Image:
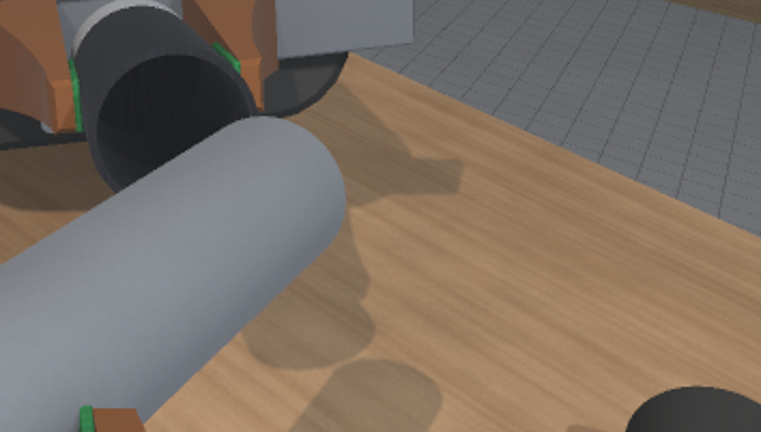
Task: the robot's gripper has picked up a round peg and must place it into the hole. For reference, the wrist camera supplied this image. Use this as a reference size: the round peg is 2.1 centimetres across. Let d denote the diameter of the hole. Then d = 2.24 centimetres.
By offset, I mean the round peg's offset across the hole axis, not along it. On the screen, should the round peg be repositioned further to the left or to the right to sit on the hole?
It should be repositioned further to the left.
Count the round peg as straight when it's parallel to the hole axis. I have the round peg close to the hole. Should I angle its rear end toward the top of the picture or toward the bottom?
Top
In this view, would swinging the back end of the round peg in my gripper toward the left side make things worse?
Yes
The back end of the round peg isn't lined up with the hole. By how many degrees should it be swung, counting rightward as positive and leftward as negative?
+33°
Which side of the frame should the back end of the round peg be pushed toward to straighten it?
Right
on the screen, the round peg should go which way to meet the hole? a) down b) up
b
